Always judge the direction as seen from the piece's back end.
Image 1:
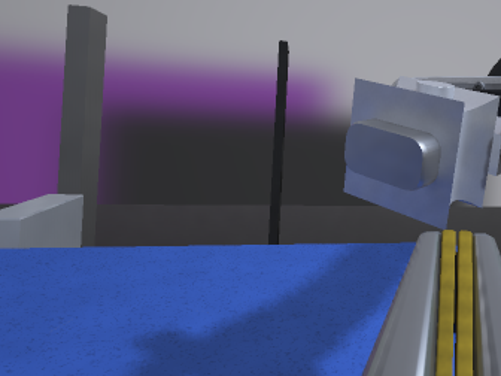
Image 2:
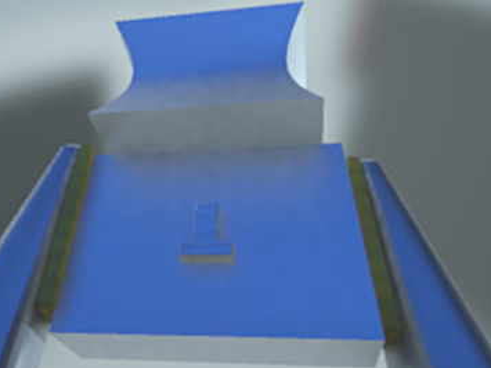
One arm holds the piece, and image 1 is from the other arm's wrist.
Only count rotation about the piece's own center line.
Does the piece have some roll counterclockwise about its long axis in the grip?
Yes
